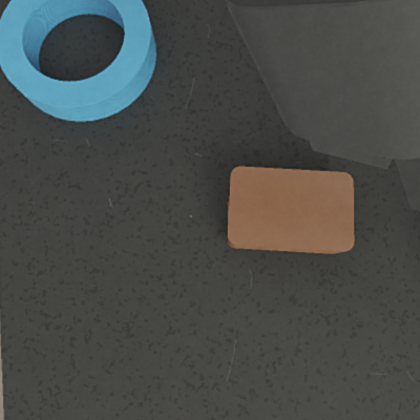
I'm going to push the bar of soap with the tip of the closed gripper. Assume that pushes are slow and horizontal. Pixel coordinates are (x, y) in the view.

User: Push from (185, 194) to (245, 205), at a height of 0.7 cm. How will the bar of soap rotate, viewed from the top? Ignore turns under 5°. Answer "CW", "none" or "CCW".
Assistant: none
